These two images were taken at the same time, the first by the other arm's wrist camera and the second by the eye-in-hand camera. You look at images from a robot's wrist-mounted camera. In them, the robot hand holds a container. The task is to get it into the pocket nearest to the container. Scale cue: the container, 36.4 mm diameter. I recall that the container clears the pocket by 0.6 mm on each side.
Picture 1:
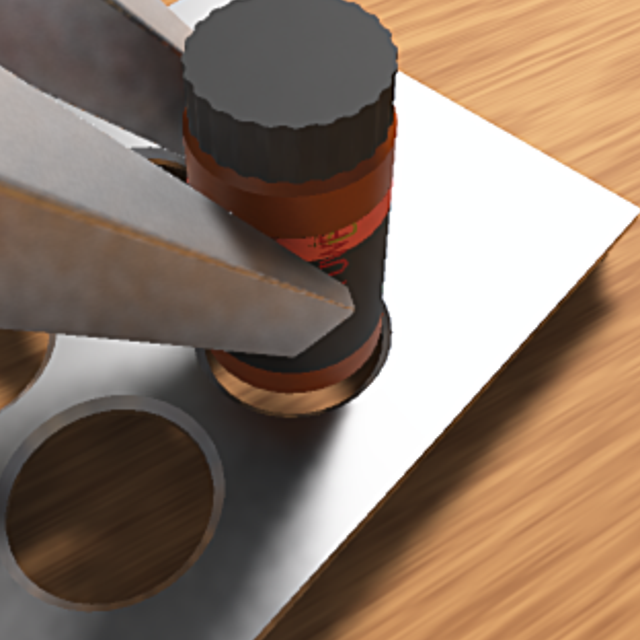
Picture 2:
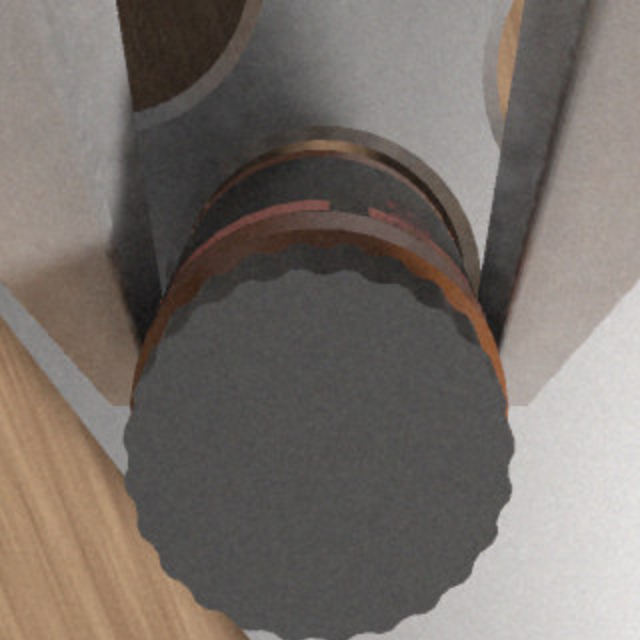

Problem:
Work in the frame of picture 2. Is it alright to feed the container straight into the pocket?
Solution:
Yes. It's lined up and straight, so slide it straight in.
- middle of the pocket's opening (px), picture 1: [293, 328]
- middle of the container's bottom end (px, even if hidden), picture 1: [292, 321]
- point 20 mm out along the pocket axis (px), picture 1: [293, 267]
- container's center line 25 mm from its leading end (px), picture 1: [292, 242]
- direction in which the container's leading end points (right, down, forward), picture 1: [-0.03, 0.73, 0.68]
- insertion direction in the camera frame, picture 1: [-0.03, 0.73, 0.68]
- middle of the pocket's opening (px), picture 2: [323, 289]
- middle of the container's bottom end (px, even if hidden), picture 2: [320, 292]
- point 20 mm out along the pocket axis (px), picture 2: [323, 325]
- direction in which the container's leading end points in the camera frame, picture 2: [0.00, -0.39, 0.92]
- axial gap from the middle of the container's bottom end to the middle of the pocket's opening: 3.0 mm
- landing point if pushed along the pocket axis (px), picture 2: [320, 287]
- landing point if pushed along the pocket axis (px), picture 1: [292, 330]
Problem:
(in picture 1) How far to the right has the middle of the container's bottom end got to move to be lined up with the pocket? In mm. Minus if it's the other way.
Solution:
+0.2
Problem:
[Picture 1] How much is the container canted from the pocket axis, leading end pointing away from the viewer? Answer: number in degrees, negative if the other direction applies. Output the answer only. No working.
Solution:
0
